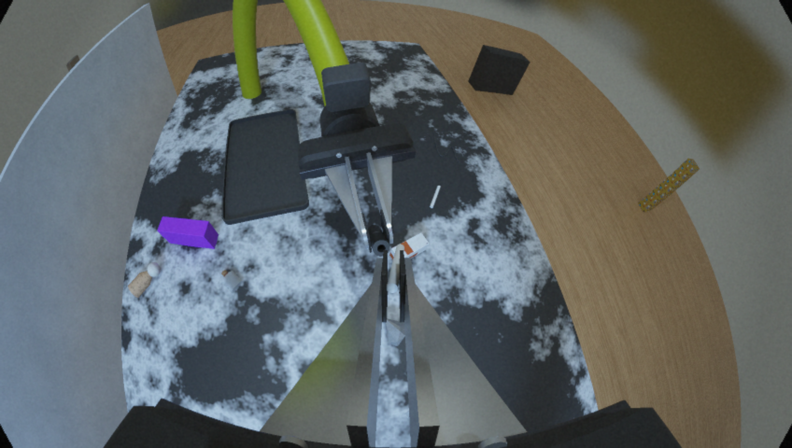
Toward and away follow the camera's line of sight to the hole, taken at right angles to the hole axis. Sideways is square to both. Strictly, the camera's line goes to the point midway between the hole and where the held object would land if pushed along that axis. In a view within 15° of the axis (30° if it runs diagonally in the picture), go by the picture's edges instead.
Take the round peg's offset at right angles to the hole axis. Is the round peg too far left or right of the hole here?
right
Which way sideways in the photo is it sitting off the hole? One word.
right
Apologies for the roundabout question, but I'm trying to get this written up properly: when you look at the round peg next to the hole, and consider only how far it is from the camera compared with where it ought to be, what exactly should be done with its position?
Move it farther from the camera
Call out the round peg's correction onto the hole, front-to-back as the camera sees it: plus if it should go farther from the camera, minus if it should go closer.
+12.9 mm
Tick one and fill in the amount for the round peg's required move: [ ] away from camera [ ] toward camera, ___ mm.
Away from camera, 12.9 mm
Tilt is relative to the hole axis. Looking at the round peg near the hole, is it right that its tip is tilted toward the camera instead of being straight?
No
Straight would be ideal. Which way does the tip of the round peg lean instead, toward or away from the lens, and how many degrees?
Away from the lens, 7°
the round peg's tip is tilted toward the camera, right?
no
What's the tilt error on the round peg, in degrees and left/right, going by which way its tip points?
15° right
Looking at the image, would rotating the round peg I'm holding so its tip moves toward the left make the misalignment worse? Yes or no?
No
